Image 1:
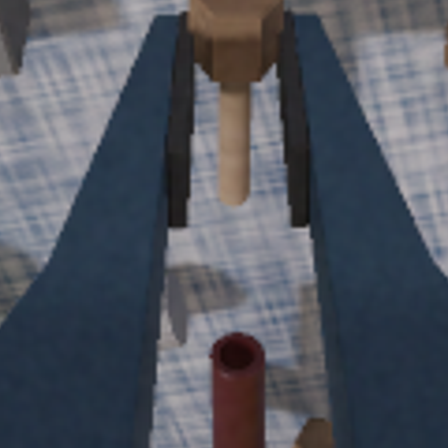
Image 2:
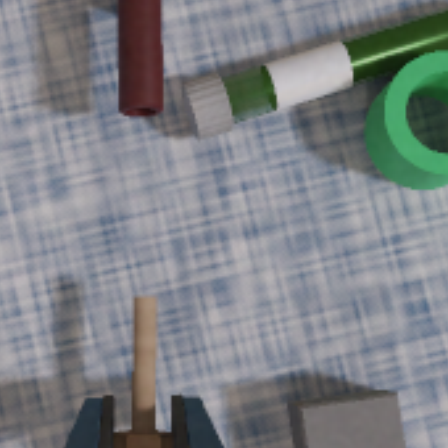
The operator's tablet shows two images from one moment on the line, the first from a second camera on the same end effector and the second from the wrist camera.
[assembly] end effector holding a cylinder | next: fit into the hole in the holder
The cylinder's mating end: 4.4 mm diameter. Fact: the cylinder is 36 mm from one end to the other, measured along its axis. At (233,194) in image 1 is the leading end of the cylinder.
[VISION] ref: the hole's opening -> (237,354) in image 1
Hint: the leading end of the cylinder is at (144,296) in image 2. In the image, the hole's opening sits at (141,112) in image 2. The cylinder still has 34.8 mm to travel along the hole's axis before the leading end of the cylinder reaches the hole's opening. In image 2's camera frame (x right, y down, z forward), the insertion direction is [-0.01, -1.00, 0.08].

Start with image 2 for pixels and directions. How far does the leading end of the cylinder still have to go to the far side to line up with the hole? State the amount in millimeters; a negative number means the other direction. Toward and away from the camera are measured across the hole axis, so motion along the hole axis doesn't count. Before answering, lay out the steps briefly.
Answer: Image 2: tip at (144,296), hole at (141,112)
Image 1: tip at (233,194), hole at (237,354)
Let g be the gap along the axis, d the offset away from image 2's camera, and s the offset to the right in image 2
s ≈ 0.1 mm
In image 2 it looks 33.7 mm out along the axis: 0.96 g + 0.26 d = 33.7
In image 1 it looks 20.9 mm out along the axis: 0.59 g + 0.81 d = 20.9
Solving: g = 35.0 mm, d = 0.3 mm
Final answer: -0.3
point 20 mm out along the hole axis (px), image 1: (236,267)
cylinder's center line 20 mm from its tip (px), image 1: (235,86)
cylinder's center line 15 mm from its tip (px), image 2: (144,377)
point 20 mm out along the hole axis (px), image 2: (142,217)
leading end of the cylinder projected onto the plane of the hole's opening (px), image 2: (141,112)
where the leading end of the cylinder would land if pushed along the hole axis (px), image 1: (236,351)
